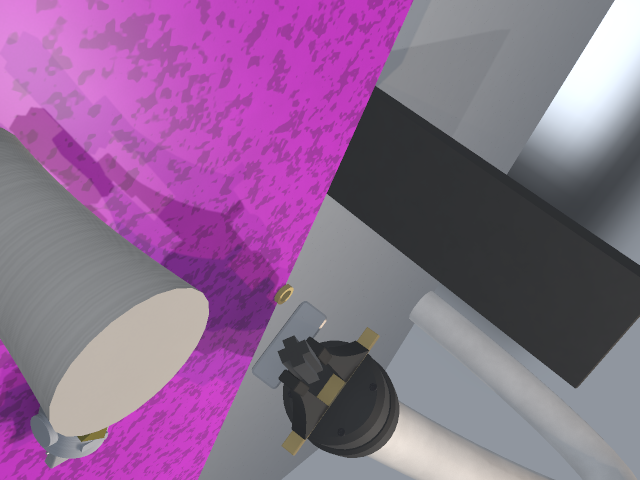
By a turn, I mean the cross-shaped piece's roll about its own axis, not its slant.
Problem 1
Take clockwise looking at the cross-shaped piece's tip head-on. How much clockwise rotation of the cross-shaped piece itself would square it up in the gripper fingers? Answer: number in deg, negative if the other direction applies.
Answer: -31
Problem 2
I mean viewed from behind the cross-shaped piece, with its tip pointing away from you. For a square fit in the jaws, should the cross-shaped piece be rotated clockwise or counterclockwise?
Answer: Clockwise
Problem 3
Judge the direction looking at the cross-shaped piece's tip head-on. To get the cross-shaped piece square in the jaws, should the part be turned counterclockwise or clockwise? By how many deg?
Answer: Counterclockwise, 31 degrees
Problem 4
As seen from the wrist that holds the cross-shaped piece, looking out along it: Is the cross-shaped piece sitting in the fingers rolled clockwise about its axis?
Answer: No
